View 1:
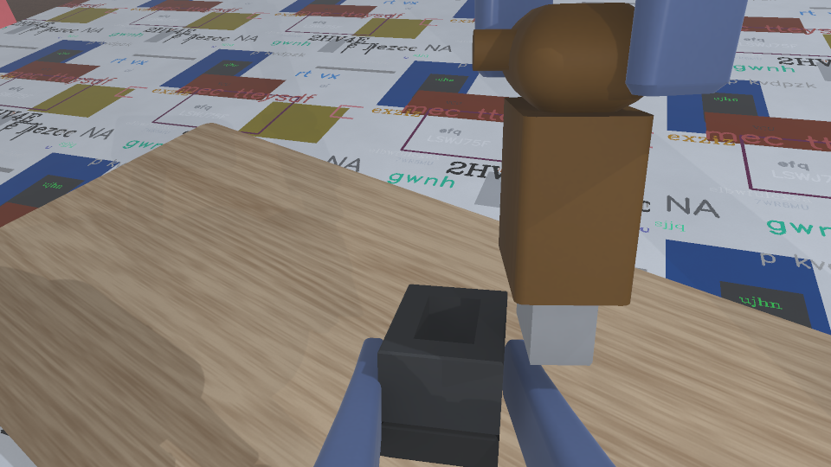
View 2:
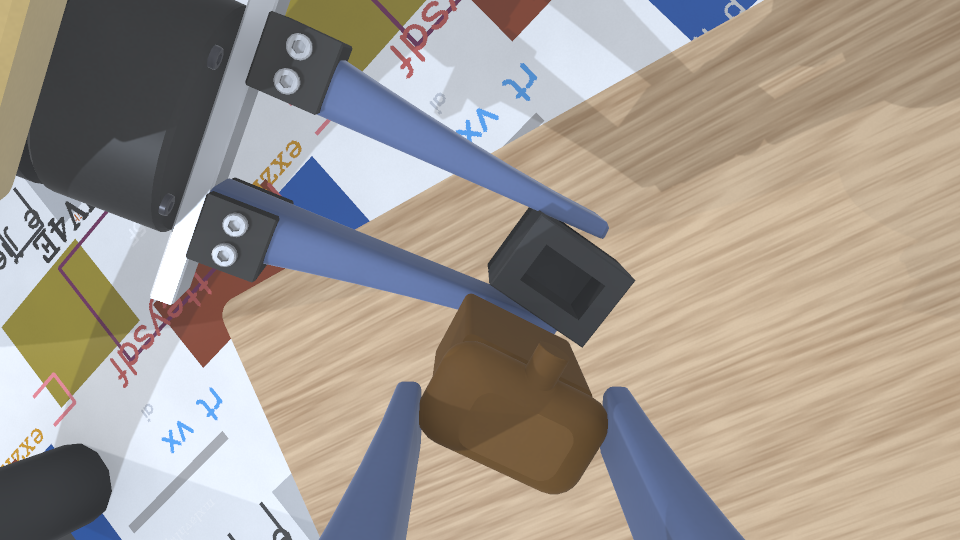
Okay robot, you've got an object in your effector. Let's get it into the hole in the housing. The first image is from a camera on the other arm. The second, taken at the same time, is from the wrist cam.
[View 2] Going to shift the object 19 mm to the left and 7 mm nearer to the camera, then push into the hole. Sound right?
Not yet. That move goes the wrong way. Turn the object 8 deg clockwise, as seen from its rear end. Move the object 19 mm to the right and 7 mm nearer to the camera. Then guide it straight in.

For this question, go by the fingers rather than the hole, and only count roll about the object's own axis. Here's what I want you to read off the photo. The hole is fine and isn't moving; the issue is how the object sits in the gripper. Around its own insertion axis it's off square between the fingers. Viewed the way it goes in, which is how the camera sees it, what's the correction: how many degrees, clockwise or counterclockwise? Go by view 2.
26 degrees counterclockwise

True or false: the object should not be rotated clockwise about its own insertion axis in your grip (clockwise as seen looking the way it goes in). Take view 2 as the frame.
True
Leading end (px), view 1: (550, 339)
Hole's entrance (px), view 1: (449, 317)
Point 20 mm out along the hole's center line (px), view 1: (451, 221)
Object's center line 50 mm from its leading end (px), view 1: (572, 51)
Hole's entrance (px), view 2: (562, 282)
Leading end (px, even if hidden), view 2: (500, 330)
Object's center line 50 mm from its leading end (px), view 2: (513, 420)
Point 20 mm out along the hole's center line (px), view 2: (574, 306)
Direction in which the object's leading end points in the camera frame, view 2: [-0.02, -0.24, 0.97]
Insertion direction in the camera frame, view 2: [-0.01, -0.24, 0.97]
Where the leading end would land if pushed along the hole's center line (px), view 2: (500, 330)
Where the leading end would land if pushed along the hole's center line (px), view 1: (550, 340)
